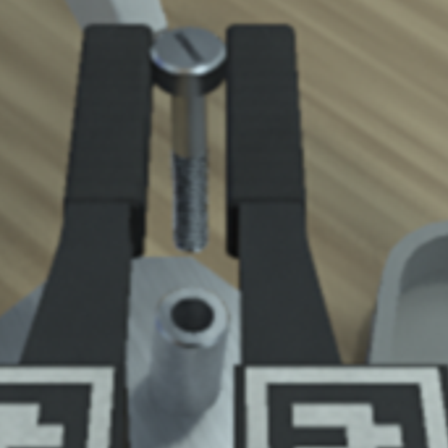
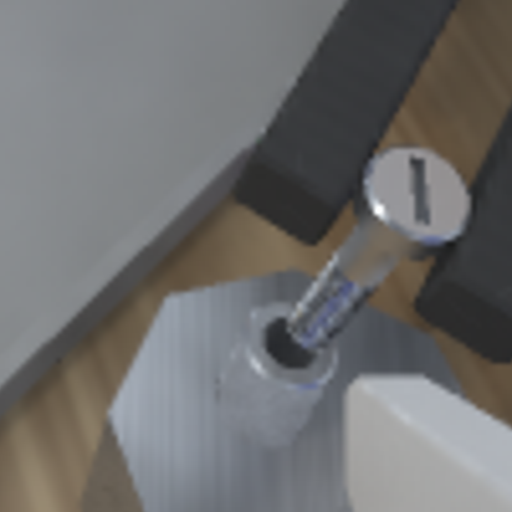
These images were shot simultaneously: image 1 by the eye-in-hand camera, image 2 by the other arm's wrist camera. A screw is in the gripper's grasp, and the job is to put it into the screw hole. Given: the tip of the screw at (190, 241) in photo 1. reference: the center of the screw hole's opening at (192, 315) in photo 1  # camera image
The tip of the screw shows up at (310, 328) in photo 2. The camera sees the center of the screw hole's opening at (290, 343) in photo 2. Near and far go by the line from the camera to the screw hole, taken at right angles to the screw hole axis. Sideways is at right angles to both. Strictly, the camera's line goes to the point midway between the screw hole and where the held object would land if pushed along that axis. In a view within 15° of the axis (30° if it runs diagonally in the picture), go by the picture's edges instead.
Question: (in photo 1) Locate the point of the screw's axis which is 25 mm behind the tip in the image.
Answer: (188, 65)
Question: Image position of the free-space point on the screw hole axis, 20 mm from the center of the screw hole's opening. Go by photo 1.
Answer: (206, 195)
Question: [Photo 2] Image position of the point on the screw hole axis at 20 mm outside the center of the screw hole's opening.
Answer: (346, 231)
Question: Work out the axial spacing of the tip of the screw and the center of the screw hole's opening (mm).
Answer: 9.0 mm
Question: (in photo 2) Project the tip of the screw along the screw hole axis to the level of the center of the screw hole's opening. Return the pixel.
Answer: (286, 374)
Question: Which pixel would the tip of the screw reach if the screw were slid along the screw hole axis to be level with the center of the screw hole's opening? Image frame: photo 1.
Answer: (185, 292)
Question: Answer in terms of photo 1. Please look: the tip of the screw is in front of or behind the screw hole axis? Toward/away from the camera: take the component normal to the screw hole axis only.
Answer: Behind
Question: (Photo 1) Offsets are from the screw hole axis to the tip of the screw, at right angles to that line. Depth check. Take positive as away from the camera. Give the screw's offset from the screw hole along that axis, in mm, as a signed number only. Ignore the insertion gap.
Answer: +3.0
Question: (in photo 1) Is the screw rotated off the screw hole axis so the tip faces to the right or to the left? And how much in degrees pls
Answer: Right, 5.2°
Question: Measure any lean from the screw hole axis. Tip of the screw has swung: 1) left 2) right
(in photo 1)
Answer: 2
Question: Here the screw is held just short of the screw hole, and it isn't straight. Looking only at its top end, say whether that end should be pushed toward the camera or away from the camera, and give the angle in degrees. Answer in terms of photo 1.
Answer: Toward the camera, 4.1°
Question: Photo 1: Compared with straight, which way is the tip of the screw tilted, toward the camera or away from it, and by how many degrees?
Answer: Toward the camera, 4.1°
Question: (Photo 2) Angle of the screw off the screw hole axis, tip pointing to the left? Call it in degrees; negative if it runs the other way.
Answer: +4.8
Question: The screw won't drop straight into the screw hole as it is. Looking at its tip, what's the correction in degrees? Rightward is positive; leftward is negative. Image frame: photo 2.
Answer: +4.8°
